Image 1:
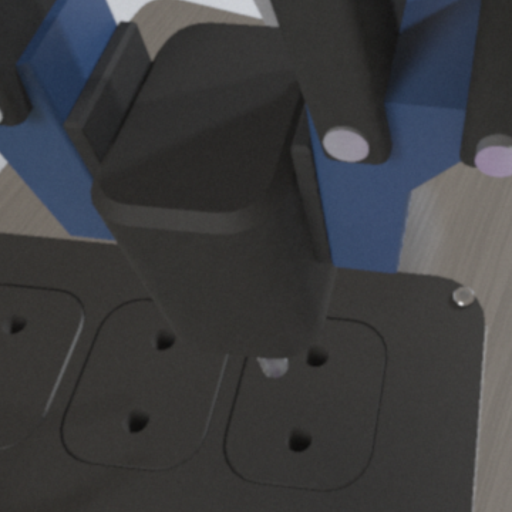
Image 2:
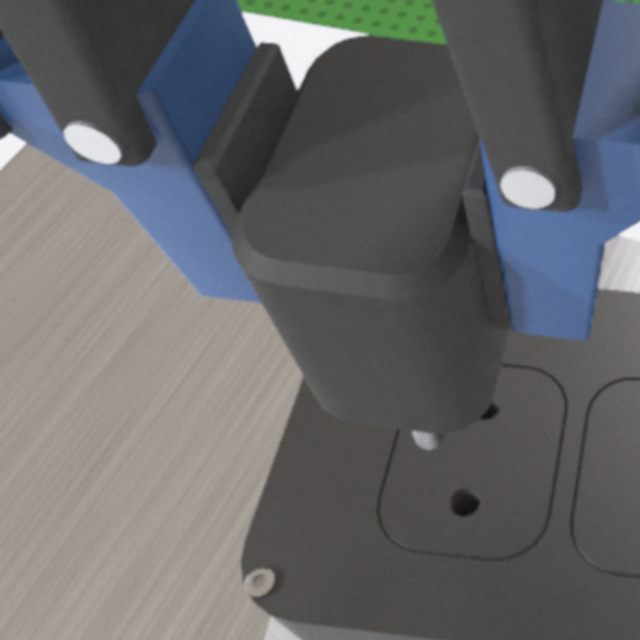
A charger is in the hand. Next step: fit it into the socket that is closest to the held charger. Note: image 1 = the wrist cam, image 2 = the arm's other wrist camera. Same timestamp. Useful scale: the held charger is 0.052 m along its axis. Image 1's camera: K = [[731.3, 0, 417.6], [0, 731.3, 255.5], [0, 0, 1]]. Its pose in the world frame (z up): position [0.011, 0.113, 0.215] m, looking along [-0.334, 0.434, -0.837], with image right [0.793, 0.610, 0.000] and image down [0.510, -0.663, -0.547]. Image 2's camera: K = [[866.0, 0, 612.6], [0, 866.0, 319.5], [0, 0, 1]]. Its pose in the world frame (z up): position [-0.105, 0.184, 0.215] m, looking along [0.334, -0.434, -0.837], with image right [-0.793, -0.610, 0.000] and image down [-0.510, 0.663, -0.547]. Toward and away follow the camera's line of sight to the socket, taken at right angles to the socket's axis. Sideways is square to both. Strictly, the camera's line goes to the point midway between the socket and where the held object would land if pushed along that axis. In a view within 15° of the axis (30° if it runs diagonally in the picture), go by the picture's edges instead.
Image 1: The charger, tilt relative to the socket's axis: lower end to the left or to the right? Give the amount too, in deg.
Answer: 1° right

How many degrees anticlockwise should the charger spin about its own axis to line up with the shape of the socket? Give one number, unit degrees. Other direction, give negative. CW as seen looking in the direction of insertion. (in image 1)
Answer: +1

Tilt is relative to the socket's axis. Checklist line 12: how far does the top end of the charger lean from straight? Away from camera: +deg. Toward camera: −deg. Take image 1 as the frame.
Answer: 2°

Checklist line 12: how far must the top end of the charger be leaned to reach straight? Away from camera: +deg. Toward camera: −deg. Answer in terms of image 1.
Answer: -2°

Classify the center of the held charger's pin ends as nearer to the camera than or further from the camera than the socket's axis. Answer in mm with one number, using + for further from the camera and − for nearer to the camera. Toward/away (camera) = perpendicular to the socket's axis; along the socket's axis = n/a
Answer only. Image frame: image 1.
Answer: +2

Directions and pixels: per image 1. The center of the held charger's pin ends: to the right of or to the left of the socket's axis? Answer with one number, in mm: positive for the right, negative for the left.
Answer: +1

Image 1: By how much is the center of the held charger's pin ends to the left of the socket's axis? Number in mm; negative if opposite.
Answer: -1

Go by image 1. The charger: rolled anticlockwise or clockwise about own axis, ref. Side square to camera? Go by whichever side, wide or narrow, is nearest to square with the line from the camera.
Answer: Clockwise
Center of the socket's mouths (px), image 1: [308, 396]
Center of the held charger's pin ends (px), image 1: [289, 319]
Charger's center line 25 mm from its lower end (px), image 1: [259, 237]
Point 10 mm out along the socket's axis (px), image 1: [301, 376]
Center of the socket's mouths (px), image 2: [475, 453]
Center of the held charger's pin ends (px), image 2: [445, 380]
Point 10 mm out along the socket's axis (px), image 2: [468, 429]
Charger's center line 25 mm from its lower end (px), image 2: [419, 289]
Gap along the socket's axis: 31 mm
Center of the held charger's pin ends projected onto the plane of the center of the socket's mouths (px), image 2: [473, 462]
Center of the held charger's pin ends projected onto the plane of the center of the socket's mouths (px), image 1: [310, 387]

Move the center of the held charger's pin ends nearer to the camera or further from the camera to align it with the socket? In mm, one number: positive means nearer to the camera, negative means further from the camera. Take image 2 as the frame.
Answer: -2
